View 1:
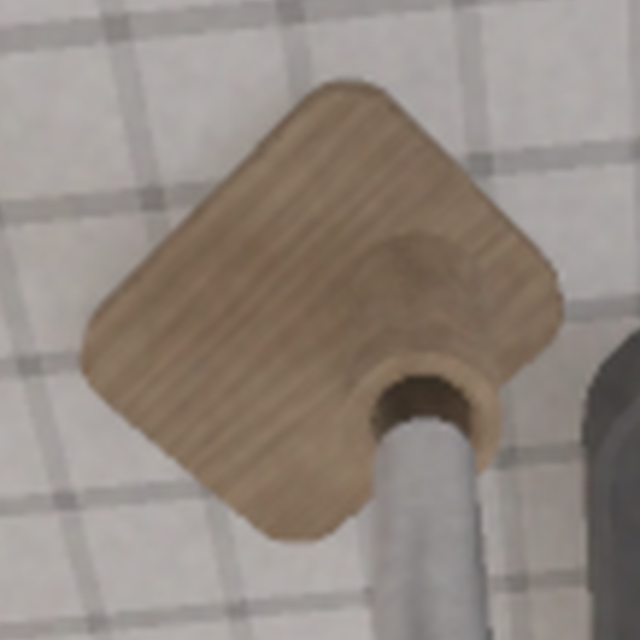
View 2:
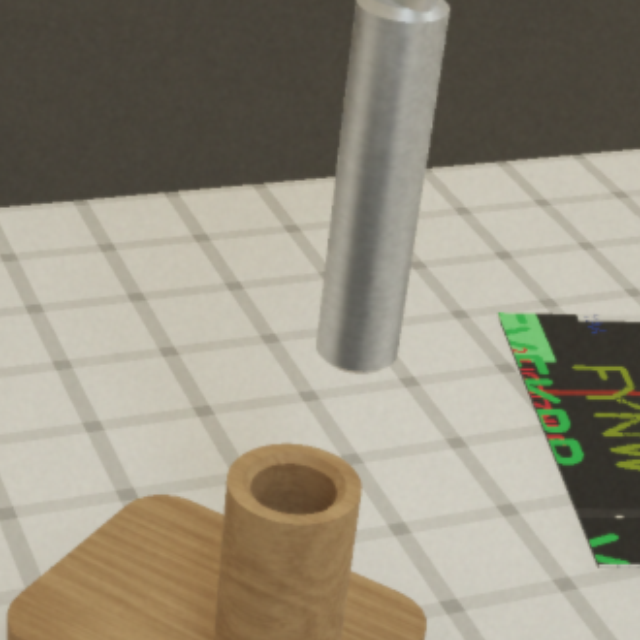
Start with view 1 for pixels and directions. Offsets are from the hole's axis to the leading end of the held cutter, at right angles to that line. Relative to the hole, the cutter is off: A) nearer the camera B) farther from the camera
A
